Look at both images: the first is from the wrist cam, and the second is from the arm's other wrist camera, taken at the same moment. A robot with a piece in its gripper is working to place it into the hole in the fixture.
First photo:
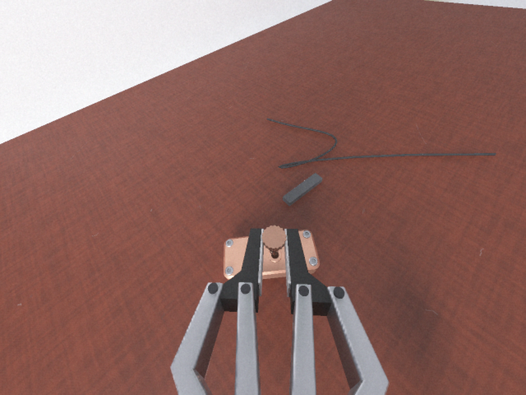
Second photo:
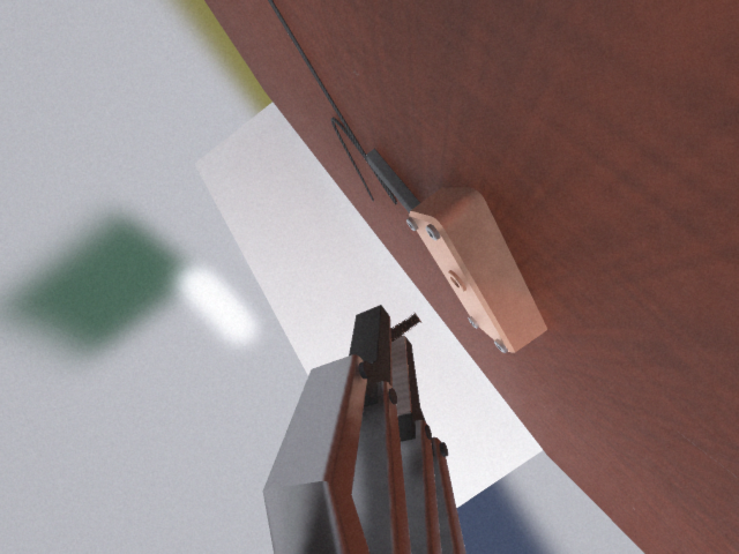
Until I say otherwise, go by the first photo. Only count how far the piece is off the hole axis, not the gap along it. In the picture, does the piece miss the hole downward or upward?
It misses downward in the picture.
